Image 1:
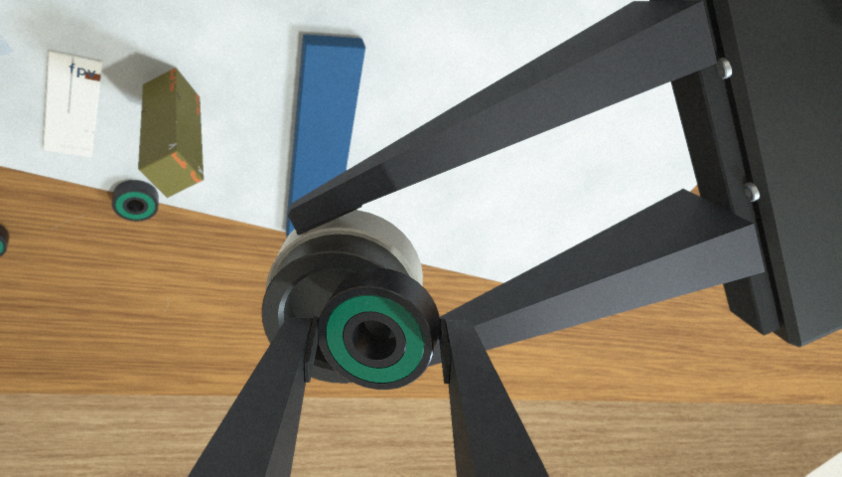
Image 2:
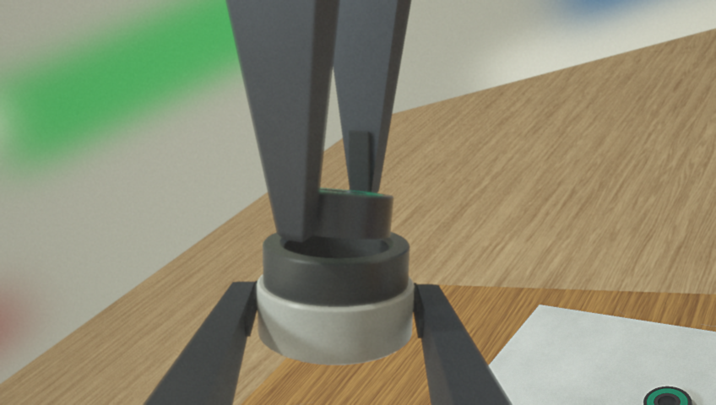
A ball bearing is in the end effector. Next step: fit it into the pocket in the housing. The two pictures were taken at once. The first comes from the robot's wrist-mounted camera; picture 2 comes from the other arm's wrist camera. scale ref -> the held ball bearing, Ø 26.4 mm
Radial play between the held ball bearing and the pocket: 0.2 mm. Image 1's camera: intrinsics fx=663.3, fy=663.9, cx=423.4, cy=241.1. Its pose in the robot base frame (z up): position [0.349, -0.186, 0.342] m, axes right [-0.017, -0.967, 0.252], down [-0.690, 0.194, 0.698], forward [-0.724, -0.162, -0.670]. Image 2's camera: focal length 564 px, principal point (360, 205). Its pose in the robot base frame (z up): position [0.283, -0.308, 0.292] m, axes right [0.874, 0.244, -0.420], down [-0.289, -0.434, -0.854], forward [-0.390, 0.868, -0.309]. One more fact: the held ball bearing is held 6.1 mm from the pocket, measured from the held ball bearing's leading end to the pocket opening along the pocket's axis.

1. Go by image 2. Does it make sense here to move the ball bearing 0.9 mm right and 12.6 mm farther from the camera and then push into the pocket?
Not yet. Swing the ball bearing's tail end 4° left and 8° closer to the camera, pivoting on its leading end. Then make that move, and guide it straight in.
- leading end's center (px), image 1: (384, 319)
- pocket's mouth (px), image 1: (337, 321)
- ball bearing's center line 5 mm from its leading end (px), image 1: (378, 330)
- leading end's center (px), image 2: (333, 230)
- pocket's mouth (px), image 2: (336, 241)
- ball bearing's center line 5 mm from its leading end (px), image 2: (335, 209)
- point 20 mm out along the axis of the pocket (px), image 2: (337, 163)
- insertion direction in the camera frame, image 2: [-0.02, 0.98, 0.21]
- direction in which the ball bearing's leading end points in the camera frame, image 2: [-0.09, 0.99, 0.06]
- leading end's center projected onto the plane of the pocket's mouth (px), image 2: (332, 255)
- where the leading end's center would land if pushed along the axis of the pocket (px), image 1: (386, 306)
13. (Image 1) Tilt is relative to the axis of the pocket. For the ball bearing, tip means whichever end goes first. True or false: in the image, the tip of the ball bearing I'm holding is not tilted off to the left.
True
